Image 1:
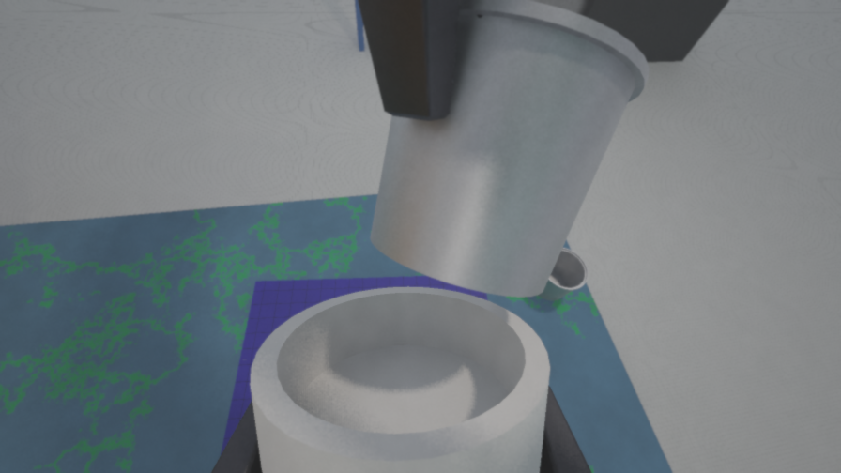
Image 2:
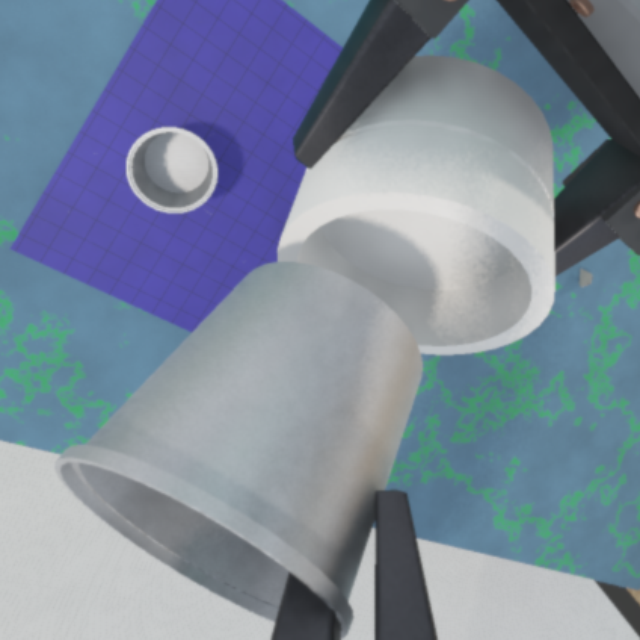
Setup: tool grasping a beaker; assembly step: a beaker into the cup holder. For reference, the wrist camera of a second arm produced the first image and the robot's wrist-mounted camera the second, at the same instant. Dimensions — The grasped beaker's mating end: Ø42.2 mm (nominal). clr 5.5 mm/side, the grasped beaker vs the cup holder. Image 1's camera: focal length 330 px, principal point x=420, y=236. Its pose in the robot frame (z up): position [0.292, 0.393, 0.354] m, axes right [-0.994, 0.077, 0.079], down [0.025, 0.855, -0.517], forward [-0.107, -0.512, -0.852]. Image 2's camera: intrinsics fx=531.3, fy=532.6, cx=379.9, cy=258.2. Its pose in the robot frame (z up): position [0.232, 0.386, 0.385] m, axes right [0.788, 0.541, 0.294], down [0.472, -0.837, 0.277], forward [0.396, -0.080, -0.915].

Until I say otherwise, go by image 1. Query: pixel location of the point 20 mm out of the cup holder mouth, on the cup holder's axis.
x=402, y=254
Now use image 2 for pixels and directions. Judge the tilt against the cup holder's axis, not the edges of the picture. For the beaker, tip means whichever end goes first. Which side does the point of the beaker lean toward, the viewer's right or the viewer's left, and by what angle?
The viewer's right, 12.9°
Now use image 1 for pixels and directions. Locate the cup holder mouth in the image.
x=403, y=338
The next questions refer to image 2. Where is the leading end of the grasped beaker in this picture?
x=327, y=338
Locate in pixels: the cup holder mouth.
x=410, y=289
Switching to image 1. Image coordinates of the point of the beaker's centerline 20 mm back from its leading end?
x=480, y=176
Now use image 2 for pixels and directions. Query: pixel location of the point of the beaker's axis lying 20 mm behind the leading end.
x=279, y=419
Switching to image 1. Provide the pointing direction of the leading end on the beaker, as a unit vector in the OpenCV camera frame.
[-0.26, 0.94, 0.20]
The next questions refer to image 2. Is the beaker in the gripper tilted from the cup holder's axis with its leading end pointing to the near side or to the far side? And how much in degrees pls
8.0 degrees to the far side
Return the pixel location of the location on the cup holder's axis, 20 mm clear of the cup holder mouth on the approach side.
x=396, y=369
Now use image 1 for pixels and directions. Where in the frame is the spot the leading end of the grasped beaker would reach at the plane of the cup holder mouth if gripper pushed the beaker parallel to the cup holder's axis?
x=454, y=319
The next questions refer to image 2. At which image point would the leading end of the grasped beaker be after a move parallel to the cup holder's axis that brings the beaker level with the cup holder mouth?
x=344, y=274
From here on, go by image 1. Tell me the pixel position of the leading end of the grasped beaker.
x=455, y=257
